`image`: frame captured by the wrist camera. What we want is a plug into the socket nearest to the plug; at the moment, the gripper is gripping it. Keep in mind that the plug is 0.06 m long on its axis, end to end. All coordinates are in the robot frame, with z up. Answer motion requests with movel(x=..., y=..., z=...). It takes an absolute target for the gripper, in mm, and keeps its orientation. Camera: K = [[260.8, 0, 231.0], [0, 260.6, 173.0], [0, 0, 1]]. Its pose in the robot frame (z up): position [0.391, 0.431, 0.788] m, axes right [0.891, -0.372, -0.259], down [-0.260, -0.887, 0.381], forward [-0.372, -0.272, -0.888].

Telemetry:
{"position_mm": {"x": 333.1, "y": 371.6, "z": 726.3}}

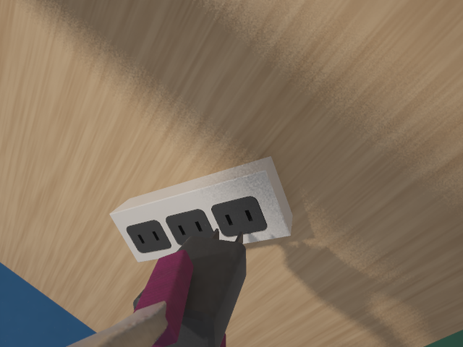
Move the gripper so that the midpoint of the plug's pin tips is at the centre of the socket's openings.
movel(x=332.7, y=370.1, z=707.1)
